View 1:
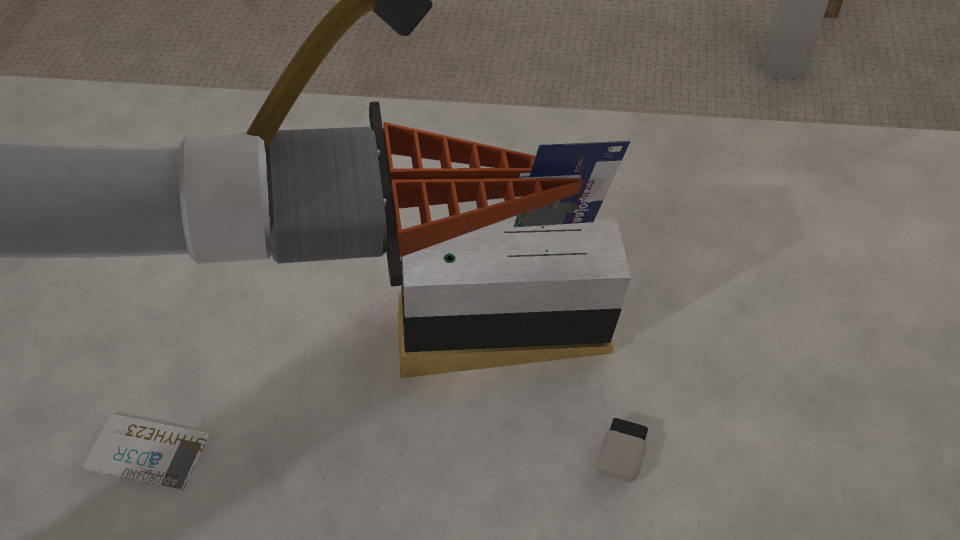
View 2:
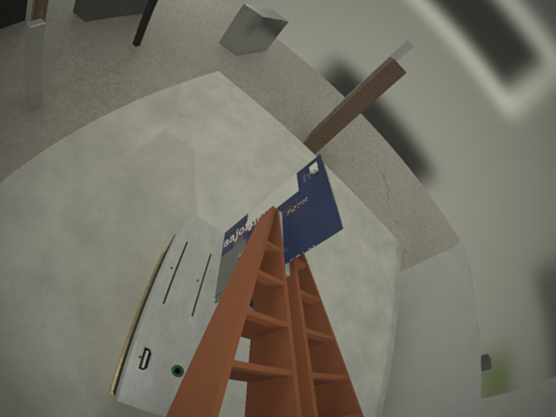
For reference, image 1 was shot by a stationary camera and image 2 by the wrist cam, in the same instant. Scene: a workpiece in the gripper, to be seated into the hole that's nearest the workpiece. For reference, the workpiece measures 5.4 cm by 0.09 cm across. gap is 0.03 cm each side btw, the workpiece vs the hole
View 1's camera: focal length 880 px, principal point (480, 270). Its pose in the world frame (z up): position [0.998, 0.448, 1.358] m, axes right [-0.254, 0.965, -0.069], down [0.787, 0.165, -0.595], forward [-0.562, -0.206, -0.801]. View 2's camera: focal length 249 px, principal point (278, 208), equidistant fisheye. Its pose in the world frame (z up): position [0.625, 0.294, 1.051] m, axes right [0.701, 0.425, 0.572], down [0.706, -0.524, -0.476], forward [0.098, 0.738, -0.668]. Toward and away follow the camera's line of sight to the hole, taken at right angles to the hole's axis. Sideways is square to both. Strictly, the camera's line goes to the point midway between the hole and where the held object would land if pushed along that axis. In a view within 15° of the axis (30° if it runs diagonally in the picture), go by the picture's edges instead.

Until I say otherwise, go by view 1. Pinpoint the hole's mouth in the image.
(547, 254)
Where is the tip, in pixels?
(553, 224)
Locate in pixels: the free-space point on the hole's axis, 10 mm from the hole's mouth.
(549, 245)
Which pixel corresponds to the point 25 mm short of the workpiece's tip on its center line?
(562, 203)
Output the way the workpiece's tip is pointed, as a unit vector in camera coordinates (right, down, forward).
[-0.14, 0.49, 0.86]
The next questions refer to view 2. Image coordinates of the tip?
(220, 264)
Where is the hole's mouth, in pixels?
(201, 282)
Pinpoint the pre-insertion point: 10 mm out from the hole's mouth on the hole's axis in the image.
(207, 277)
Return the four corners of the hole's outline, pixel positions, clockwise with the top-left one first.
(209, 254), (211, 254), (193, 315), (191, 314)
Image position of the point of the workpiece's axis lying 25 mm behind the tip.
(244, 247)
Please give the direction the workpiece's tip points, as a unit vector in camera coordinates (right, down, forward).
[-0.70, 0.54, 0.47]
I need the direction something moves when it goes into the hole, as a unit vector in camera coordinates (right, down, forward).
[-0.59, 0.57, 0.58]
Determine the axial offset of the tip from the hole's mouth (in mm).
32.0
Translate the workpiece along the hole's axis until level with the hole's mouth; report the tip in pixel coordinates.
(201, 282)
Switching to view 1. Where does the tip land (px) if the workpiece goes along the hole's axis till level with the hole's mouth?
(547, 254)
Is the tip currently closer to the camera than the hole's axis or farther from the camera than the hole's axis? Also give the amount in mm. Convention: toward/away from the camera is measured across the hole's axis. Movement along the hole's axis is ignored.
0.2 mm farther
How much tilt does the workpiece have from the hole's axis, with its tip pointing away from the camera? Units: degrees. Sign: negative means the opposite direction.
6
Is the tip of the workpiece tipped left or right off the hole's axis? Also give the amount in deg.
6° left
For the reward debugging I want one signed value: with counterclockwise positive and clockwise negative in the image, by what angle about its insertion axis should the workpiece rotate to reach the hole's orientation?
-5°
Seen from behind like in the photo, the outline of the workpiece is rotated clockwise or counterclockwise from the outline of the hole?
counterclockwise
